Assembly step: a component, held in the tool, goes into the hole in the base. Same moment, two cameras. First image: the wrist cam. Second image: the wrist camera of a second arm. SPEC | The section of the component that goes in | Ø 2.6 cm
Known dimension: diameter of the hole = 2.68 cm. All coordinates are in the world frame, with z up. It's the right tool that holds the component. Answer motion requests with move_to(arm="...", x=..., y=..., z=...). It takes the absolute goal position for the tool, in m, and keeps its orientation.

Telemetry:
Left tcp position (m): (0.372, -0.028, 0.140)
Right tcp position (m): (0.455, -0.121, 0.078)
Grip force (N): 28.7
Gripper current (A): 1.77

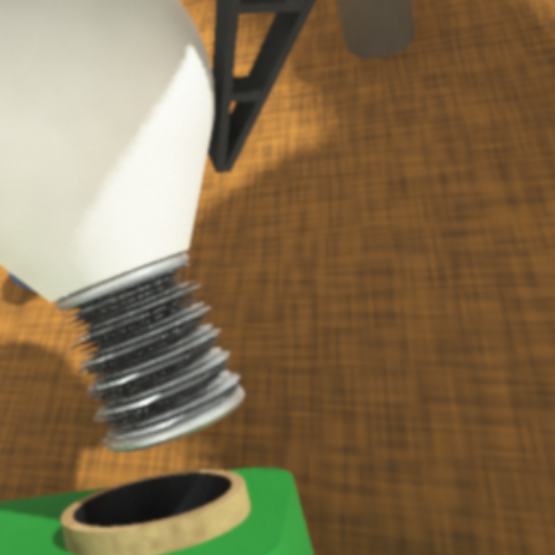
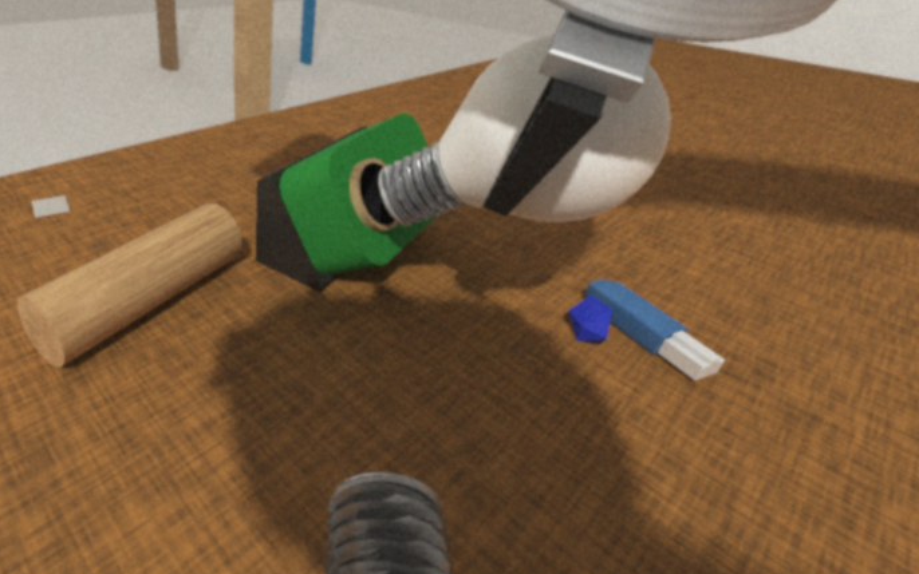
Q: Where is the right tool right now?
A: (0.455, -0.121, 0.078)

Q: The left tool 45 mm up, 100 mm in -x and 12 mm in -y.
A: move_to(arm="left", x=0.272, y=-0.040, z=0.185)

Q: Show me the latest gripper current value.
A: 1.77 A
